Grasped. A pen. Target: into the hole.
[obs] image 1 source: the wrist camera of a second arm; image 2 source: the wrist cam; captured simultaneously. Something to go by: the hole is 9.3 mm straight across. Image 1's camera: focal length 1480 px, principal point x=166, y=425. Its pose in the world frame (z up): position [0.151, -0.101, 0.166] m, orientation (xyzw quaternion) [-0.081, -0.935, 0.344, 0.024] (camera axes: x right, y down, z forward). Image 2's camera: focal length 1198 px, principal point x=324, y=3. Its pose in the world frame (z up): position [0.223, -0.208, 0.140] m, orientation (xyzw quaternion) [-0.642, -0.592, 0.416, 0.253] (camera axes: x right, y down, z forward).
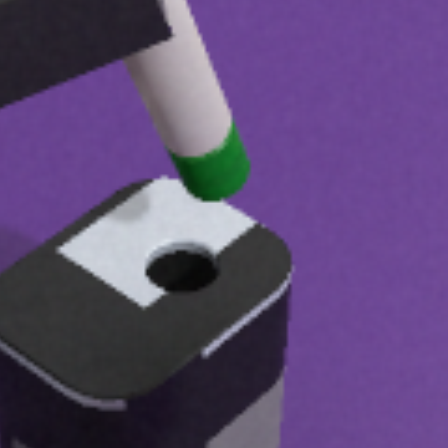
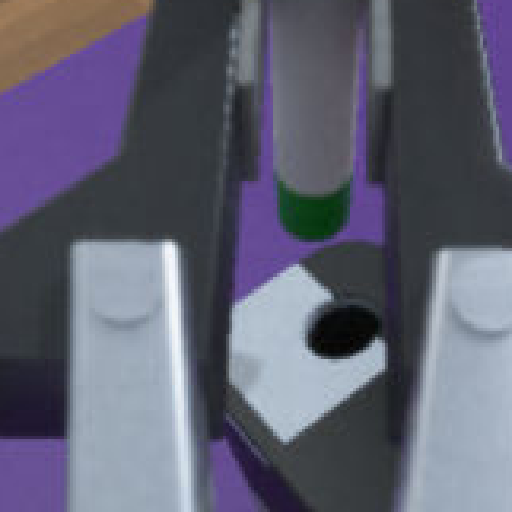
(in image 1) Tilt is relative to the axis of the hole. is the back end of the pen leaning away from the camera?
no
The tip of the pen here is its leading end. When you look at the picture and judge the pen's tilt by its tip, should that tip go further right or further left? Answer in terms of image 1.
The tip should go further left.
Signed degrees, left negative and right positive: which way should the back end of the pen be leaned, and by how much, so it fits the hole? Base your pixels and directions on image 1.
+14°
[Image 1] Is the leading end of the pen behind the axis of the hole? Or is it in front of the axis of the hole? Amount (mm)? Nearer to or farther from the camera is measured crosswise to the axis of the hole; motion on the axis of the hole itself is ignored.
behind, 1.1 mm
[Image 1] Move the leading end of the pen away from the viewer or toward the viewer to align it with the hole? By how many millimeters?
toward, 1.1 mm
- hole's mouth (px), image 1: x=181, y=265
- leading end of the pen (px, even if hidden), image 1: x=217, y=175
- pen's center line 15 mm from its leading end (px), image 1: x=186, y=105
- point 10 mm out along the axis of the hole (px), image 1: x=181, y=205
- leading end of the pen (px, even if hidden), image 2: x=313, y=213
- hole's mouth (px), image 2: x=341, y=325
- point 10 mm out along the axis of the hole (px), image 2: x=321, y=265
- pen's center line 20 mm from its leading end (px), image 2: x=315, y=113
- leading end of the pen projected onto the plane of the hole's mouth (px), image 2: x=340, y=297
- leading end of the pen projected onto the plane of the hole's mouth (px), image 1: x=215, y=259
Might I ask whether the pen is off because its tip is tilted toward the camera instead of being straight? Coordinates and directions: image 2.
No
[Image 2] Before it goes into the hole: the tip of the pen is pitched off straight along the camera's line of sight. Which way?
Away from the lens
